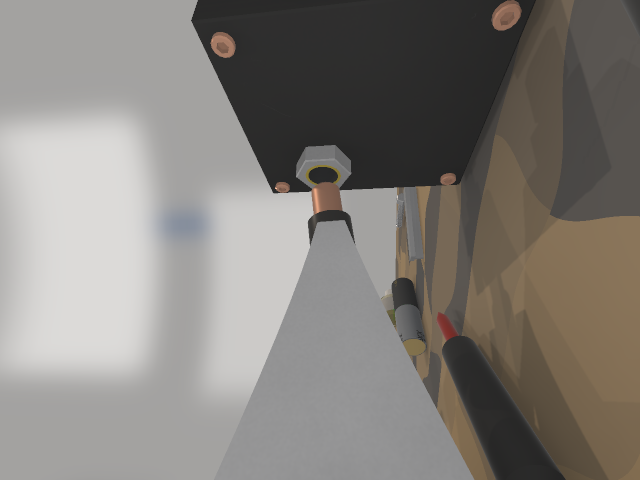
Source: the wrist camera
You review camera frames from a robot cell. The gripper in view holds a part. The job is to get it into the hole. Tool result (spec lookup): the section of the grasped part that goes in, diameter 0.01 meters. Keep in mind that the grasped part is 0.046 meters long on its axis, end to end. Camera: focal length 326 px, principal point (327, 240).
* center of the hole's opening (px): (323, 176)
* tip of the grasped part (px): (324, 187)
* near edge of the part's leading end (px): (325, 181)
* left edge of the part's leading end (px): (315, 188)
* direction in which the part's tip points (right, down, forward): [-0.11, -0.88, 0.46]
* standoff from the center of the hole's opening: 2.6 mm
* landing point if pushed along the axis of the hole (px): (325, 181)

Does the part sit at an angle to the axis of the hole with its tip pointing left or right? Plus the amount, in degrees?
8° left

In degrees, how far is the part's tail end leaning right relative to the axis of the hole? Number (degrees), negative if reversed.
8

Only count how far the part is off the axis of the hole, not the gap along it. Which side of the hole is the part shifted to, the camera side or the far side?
The far side, 3.4 mm.

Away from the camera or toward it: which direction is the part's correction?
Toward the camera.

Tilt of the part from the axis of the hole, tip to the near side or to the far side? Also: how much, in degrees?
2° to the far side
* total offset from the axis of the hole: 3.4 mm
